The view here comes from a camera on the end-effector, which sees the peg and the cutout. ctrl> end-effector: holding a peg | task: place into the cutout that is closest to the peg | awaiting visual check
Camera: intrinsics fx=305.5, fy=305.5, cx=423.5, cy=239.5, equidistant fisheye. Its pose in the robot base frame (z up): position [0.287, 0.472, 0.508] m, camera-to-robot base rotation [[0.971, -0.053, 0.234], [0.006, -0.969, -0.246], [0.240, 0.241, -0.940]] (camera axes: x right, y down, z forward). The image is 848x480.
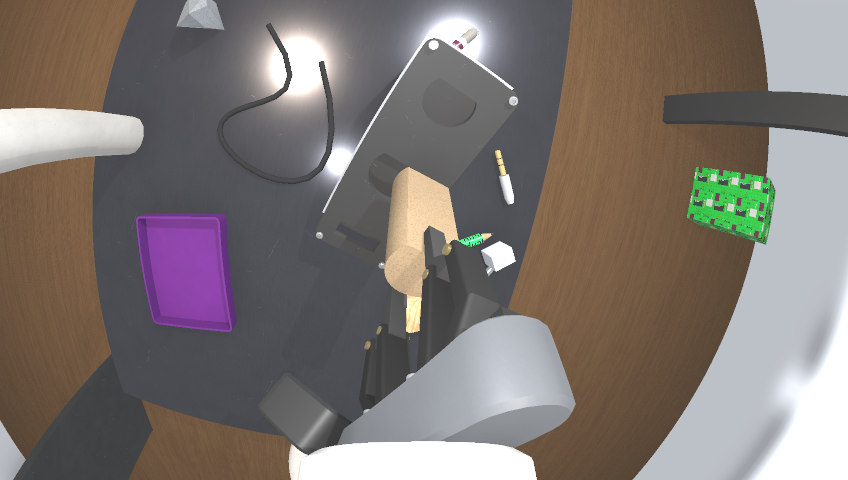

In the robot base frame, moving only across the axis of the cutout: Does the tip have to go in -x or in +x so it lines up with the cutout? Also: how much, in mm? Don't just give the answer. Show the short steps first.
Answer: Move right ≈ -19.1 mm, along [0.97, -0.14, 0.20]
Move away from the camera ≈ -0.3 mm, along [-0.04, -0.90, -0.44]
x: -19.1 × 0.97 + -0.3 × -0.04 = -18.5 mm
So: -x, 18.5 mm

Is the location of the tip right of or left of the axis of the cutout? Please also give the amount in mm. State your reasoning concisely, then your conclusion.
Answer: Tip at [420, 189], cutout at [396, 177]
Gap along the axis ≈ 13.3 mm
Pushed straight in, it lands at [421, 181]
Its miss has a component of 24.8 px right
Scale that way ≈ 1.3 px/mm
Offset = 24.8 / 1.3 = 19.1 mm
So: Right, 19.1 mm

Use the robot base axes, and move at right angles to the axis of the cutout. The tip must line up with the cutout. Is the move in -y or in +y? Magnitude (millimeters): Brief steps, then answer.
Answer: Move right ≈ -19.1 mm, along [0.97, -0.14, 0.20]
Move away from the camera ≈ -0.3 mm, along [-0.04, -0.90, -0.44]
y: -19.1 × -0.14 + -0.3 × -0.9 = 2.9 mm
So: +y, 2.9 mm

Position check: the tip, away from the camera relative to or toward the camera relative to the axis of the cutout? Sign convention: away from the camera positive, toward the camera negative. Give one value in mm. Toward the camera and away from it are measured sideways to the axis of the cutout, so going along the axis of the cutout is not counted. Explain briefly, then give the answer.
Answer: Tip at [420, 189], cutout at [396, 177]
Gap along the axis ≈ 13.3 mm
Pushed straight in, it lands at [421, 181]
Its miss has a component of 0.4 px away from the camera
Scale that way ≈ 1.14 px/mm
Offset = 0.4 / 1.14 = 0.4 mm
So: 0.4

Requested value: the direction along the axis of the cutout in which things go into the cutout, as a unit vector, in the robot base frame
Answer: [0.24, 0.42, -0.88]

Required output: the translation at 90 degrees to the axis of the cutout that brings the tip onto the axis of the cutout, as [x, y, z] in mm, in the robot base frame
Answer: [-18.5, 3.0, -3.6]

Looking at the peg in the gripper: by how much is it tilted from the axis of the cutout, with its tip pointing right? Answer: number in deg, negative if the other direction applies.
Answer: -3

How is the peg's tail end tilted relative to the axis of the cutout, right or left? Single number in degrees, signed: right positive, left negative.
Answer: 3

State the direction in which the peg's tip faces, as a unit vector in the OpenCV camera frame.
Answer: [-0.03, -0.64, 0.77]

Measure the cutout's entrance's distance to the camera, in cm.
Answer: 23.6 cm

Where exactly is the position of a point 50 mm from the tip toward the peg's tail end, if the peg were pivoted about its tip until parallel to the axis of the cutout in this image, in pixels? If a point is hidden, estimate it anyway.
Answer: [417, 230]
